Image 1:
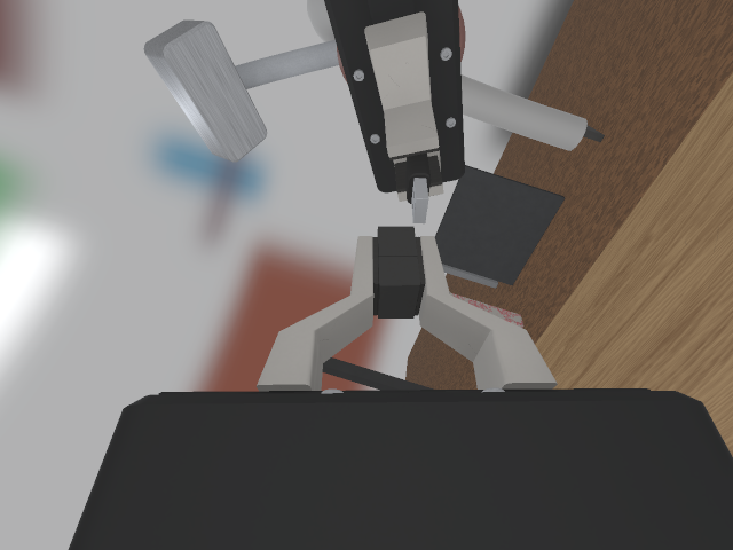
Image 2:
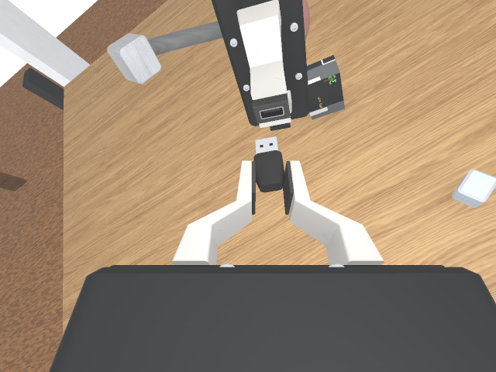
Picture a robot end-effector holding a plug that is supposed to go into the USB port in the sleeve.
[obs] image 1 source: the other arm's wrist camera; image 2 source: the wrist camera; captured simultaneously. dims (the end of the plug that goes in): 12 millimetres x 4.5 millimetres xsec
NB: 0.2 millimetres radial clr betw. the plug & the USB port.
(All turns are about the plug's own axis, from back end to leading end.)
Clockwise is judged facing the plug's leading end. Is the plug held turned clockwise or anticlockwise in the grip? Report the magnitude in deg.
13.0° clockwise

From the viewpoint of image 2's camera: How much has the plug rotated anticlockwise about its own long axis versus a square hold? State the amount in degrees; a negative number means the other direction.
13.0
